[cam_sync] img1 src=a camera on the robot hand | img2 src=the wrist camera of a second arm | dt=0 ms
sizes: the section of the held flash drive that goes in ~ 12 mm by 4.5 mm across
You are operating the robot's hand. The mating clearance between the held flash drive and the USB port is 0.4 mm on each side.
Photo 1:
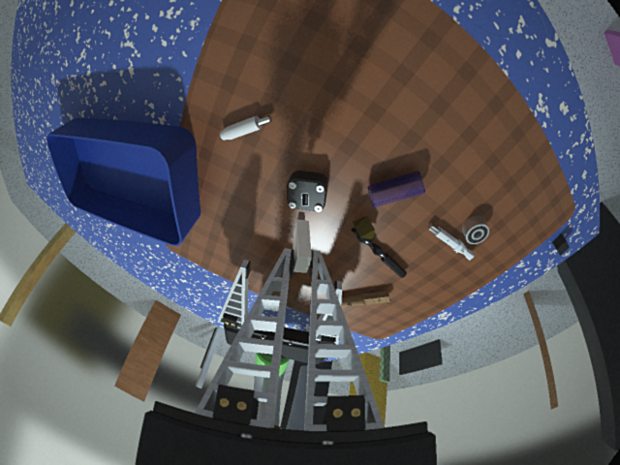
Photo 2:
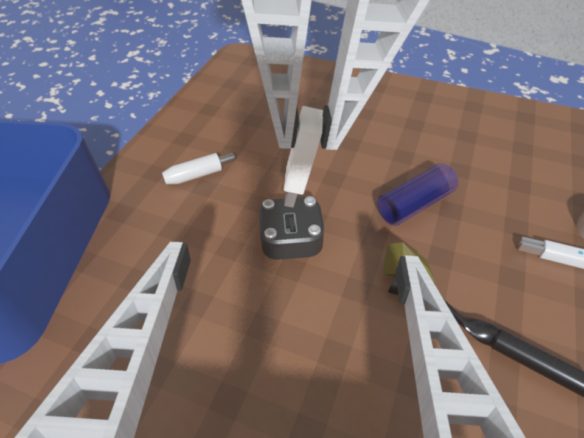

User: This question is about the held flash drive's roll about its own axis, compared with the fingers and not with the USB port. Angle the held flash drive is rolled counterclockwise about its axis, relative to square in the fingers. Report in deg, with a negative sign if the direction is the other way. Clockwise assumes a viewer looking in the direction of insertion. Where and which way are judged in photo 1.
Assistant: -9.7
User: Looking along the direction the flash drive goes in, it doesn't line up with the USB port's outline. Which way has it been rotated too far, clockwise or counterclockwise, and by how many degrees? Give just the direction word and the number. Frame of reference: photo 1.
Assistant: clockwise 9.7
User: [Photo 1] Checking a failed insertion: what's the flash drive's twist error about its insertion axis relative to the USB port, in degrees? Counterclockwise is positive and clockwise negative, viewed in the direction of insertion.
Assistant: -9.7°
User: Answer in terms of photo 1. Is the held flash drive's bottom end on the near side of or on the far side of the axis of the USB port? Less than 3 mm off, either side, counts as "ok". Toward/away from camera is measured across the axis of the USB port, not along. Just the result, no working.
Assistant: ok
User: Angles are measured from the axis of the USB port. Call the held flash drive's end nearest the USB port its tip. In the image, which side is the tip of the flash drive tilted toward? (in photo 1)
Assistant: Left
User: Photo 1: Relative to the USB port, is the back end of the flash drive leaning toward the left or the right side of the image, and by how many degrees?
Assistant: Toward the right side, 11.7 degrees
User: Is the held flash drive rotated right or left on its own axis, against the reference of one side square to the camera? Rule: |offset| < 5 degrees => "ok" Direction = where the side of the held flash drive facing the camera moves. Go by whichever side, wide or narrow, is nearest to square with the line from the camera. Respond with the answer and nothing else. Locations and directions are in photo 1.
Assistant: right
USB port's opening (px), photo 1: (305, 199)
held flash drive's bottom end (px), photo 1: (300, 217)
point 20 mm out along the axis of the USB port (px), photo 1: (300, 214)
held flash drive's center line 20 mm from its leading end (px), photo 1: (301, 235)
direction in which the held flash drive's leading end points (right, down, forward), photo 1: [-0.03, -0.70, 0.71]
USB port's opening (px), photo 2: (290, 223)
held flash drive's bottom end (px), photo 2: (289, 197)
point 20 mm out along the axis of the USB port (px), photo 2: (289, 196)
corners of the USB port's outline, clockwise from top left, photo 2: (284, 214), (294, 213), (296, 232), (286, 232)
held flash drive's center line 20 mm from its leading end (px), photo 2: (298, 168)
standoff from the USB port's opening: 21 mm
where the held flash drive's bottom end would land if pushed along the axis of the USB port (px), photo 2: (290, 226)
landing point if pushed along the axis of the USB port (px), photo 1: (304, 201)
